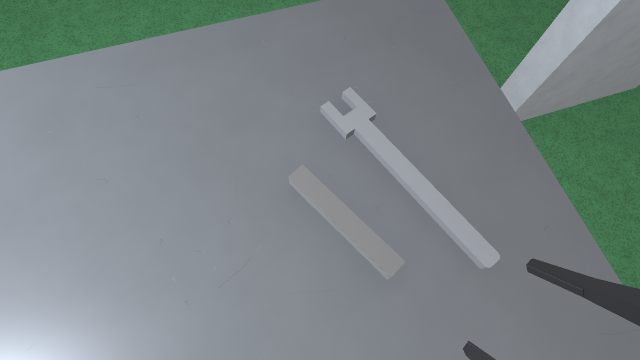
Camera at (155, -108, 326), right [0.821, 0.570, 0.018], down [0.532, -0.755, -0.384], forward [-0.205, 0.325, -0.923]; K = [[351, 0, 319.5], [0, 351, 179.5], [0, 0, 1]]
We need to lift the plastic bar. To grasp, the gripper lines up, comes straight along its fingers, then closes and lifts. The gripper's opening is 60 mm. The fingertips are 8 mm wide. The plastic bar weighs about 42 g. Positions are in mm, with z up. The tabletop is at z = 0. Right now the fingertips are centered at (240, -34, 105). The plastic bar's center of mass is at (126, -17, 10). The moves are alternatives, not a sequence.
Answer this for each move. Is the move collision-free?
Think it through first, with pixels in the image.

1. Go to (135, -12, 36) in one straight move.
Path of the gripper's tip: (499, 304) to (358, 213)
Height above the table: 105 mm to 36 mm
Nothing is in the way.
Answer: Yes.

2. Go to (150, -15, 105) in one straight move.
Path of the gripper's tip: (499, 304) to (387, 198)
Height above the table: 105 mm to 105 mm
Nothing is in the way.
Answer: Yes.

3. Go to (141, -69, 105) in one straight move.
Path of the gripper's tip: (499, 304) to (330, 257)
Height above the table: 105 mm to 105 mm
Nothing is in the way.
Answer: Yes.
